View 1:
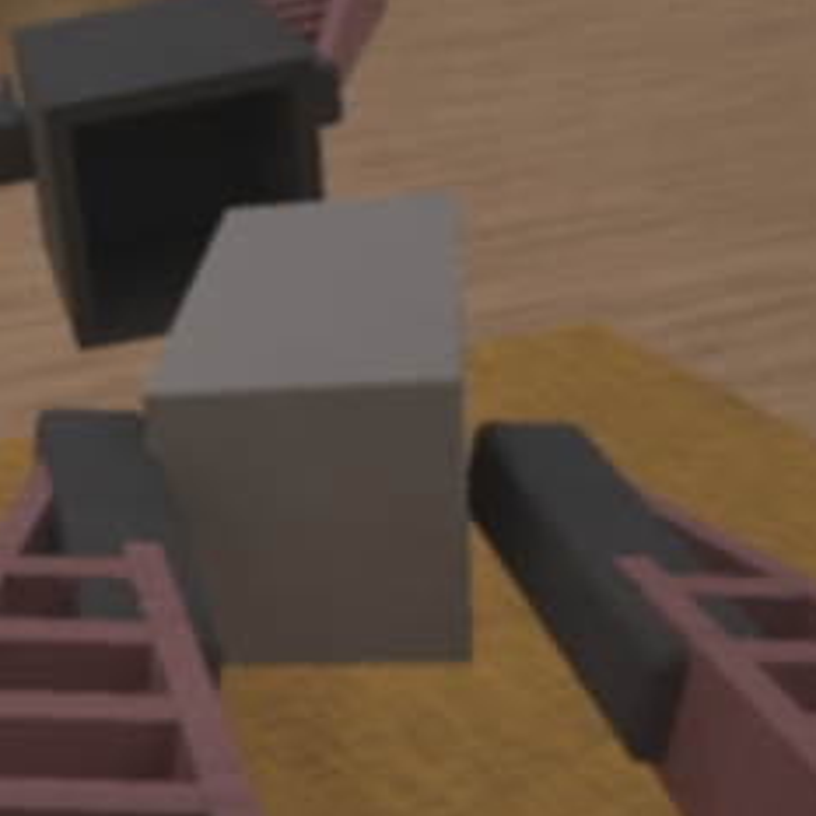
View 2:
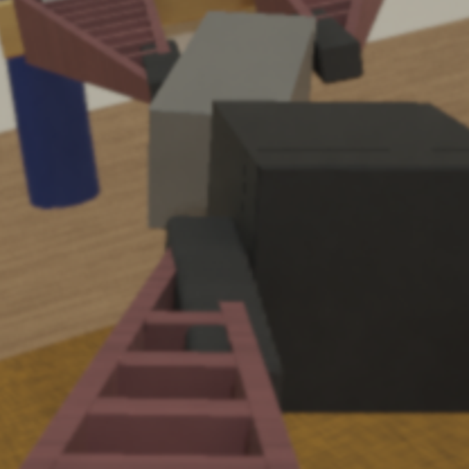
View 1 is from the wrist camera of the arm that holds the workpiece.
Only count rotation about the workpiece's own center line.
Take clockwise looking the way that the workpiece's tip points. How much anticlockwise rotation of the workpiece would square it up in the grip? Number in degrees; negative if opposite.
-11
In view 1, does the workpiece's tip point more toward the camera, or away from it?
away
